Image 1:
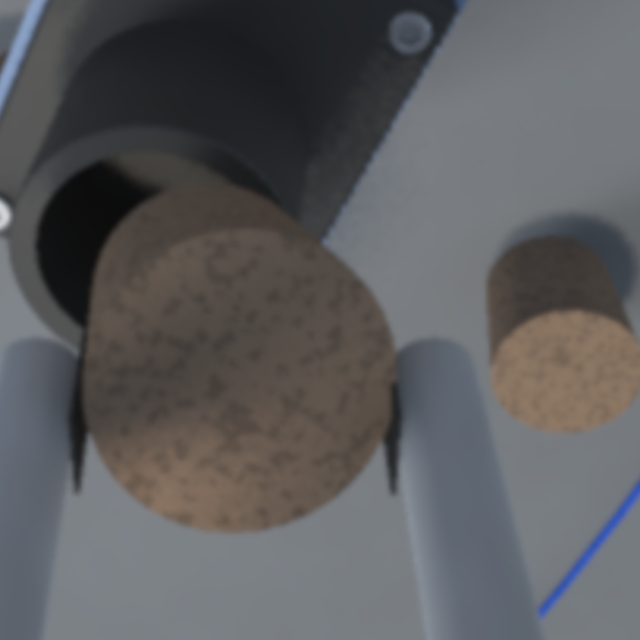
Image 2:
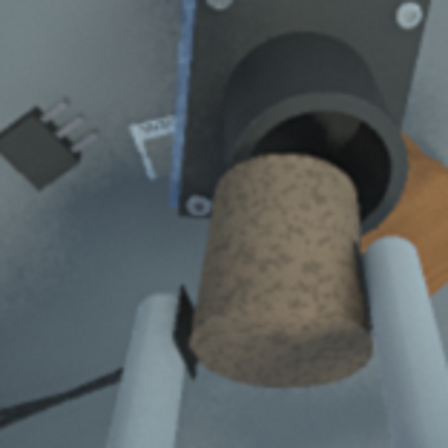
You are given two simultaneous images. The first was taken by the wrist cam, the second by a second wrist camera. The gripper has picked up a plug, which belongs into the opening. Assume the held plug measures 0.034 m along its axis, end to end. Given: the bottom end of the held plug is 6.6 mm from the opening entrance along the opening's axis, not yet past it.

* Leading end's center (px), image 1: (206, 294)
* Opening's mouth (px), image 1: (152, 257)
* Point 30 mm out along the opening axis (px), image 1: (117, 397)
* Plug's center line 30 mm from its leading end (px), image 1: (237, 371)
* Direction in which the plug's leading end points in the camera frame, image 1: [-0.13, -0.17, 0.98]
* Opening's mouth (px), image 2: (318, 176)
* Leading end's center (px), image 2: (285, 199)
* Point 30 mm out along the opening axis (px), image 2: (340, 259)
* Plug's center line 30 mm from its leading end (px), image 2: (282, 329)
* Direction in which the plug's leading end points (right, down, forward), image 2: [0.03, -0.76, 0.65]
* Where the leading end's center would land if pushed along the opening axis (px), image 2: (282, 183)
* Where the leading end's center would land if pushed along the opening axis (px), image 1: (211, 266)
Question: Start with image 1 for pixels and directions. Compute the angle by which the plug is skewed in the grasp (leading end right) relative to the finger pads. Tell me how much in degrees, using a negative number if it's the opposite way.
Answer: -7.6
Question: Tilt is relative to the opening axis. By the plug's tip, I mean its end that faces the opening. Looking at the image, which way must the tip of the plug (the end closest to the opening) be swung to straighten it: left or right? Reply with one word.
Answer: right
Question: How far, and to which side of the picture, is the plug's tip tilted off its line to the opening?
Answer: 8.2° to the left
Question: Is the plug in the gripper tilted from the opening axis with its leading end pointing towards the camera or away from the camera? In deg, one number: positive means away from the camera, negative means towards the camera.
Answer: 20.0
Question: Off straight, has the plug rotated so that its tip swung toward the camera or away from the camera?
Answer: Away from the camera
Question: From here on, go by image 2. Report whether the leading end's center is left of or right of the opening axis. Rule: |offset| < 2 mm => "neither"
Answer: Left
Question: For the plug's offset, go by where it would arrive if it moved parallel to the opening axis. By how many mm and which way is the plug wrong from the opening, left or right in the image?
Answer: 8 mm left
